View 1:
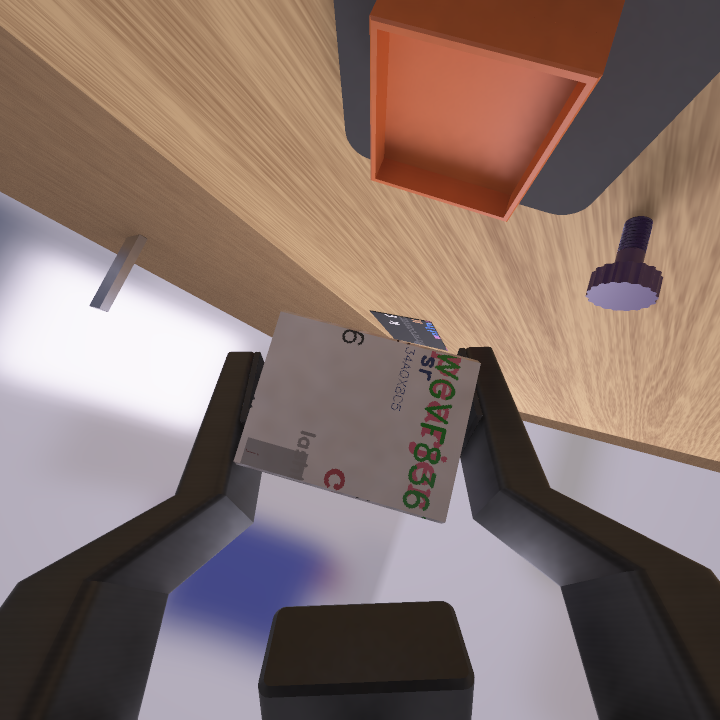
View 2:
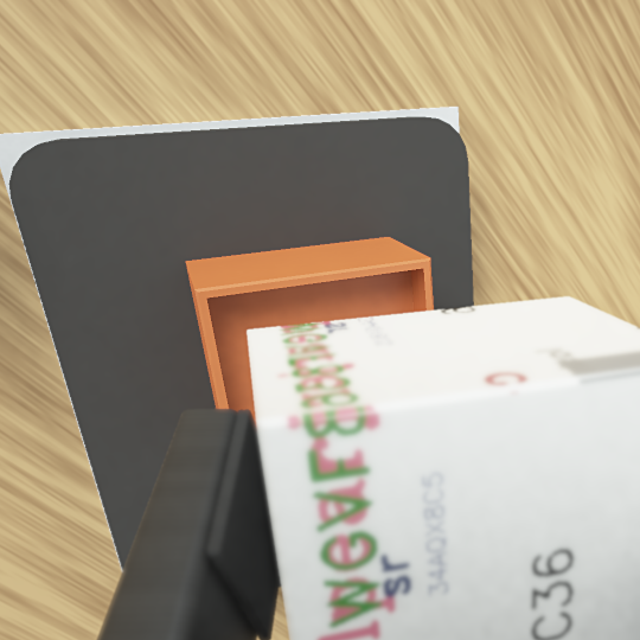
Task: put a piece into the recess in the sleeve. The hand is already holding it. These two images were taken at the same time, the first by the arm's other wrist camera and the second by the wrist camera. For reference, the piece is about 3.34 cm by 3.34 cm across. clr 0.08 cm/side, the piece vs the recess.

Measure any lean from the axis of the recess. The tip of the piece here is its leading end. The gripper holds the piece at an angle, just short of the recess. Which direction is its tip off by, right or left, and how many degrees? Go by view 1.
Left, 6 degrees

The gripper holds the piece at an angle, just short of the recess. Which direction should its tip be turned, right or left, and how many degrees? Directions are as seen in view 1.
Right, 6 degrees

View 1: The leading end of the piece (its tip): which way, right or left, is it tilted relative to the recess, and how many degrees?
Left, 6°

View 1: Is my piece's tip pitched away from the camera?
No.

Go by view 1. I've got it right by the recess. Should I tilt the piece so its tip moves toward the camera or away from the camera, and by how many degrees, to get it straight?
Tip away from the camera, 2°

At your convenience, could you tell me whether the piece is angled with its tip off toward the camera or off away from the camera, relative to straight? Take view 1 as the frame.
Toward

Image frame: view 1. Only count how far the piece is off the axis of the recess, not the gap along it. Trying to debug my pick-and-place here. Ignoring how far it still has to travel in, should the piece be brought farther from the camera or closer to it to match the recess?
Closer

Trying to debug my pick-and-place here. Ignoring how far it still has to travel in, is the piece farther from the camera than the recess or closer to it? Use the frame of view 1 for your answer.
Farther
